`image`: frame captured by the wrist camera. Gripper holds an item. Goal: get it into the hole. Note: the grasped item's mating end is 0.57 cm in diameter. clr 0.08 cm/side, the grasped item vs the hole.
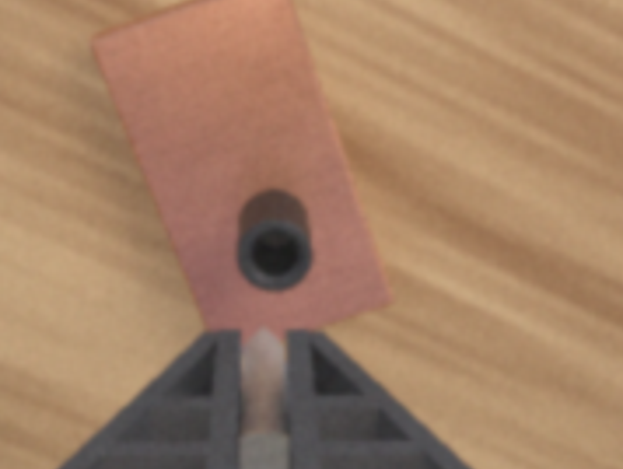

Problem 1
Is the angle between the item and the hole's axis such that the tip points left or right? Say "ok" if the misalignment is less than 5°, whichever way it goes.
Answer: ok
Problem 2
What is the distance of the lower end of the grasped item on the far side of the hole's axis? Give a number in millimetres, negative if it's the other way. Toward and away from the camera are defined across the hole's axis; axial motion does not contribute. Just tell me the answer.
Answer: 2.3
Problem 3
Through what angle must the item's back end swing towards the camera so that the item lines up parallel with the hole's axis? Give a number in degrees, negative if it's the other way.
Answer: 0
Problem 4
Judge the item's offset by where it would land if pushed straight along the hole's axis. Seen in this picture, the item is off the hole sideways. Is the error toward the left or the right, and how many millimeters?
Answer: Toward the left, 1.9 mm
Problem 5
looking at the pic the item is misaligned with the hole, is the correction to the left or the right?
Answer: to the right
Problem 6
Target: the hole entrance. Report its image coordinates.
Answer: [274, 257]
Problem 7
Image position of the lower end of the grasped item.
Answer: [263, 328]
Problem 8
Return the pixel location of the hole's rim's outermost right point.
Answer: [298, 257]
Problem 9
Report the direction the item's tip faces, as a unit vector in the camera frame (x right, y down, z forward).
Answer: [0.00, -0.43, 0.90]
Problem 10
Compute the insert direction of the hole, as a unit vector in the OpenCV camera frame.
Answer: [0.00, -0.43, 0.90]
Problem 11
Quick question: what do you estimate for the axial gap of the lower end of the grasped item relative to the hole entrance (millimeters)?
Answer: 23.3 mm
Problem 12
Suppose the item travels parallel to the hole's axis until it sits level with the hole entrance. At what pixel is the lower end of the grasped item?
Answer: [263, 271]
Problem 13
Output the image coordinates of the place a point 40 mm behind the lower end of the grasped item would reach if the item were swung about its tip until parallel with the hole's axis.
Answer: [263, 462]
